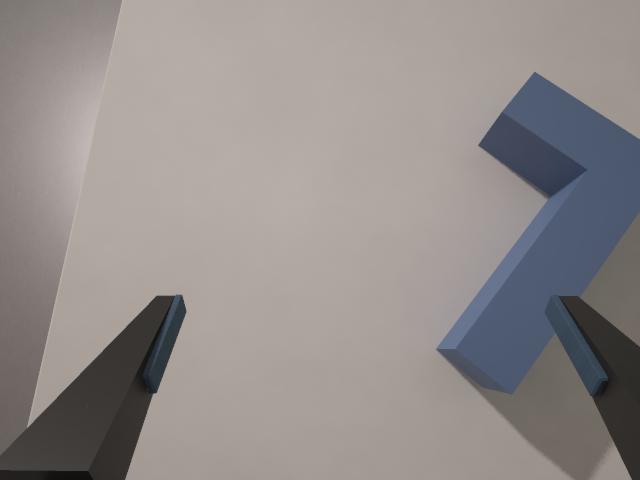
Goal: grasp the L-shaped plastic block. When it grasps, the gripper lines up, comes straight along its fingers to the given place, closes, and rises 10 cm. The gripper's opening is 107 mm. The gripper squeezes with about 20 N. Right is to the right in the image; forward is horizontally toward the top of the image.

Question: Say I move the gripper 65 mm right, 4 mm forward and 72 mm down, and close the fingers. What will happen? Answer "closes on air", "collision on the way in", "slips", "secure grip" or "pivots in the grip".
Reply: secure grip

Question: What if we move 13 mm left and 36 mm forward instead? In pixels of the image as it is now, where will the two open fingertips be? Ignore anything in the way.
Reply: [152, 190] and [489, 189]

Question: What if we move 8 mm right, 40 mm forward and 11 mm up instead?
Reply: [210, 162] and [574, 160]
